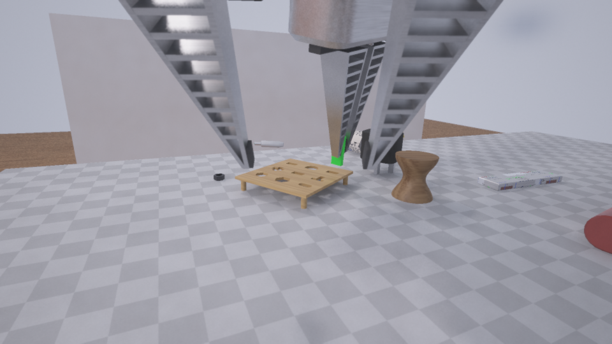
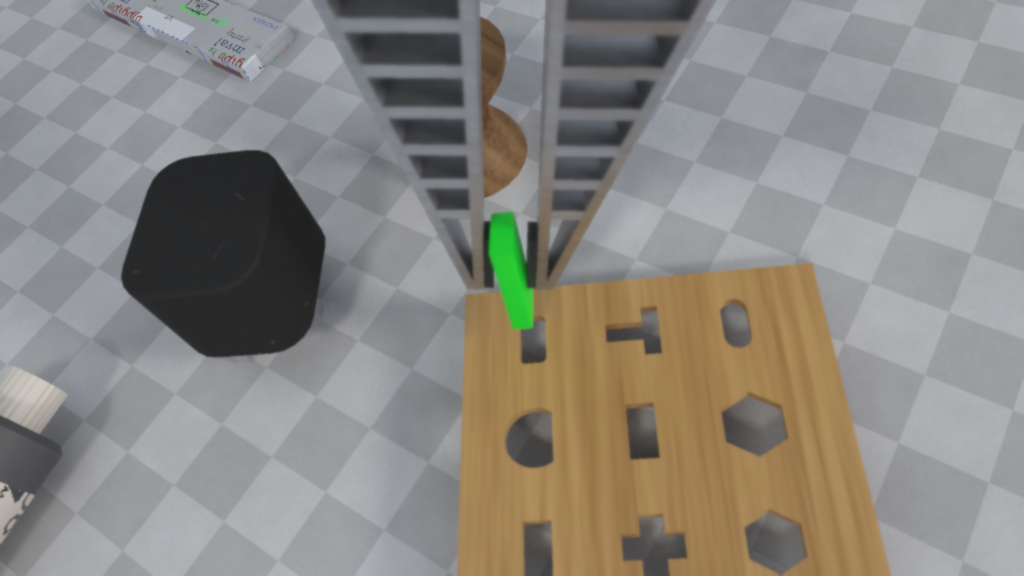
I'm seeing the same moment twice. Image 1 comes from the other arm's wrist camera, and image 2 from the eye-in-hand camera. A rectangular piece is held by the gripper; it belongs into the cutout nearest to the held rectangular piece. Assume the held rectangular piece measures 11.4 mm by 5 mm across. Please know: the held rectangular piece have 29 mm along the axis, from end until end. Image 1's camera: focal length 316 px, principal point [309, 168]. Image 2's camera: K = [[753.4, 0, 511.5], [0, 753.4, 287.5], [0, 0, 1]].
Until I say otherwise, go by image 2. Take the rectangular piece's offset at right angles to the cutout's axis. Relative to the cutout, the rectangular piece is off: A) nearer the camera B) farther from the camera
B

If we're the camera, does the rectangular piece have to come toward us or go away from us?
toward us

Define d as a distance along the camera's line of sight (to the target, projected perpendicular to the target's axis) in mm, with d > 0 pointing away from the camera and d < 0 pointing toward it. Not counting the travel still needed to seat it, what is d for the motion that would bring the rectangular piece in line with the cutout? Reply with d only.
-4.0

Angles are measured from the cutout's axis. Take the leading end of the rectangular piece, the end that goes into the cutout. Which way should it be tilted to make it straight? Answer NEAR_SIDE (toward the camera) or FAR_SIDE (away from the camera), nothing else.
FAR_SIDE

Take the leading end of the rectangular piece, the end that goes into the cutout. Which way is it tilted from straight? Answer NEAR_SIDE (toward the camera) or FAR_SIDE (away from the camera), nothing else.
NEAR_SIDE

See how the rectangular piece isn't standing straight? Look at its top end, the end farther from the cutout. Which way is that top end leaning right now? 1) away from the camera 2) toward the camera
1
